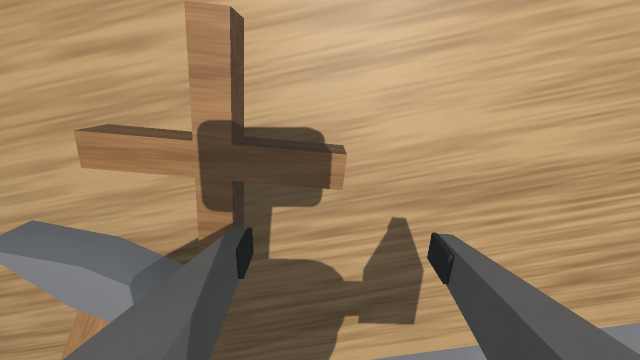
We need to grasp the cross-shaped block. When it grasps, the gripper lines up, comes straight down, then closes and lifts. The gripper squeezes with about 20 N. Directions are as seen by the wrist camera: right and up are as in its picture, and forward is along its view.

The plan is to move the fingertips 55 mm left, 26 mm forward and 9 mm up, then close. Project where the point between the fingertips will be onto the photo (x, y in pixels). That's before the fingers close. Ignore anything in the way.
(223, 212)

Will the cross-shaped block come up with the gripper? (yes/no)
yes

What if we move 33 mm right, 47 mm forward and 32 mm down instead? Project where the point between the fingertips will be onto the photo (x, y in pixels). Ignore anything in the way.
(393, 281)

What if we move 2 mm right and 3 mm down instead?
(347, 250)

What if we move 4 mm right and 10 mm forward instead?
(349, 238)

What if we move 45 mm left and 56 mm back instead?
(119, 311)
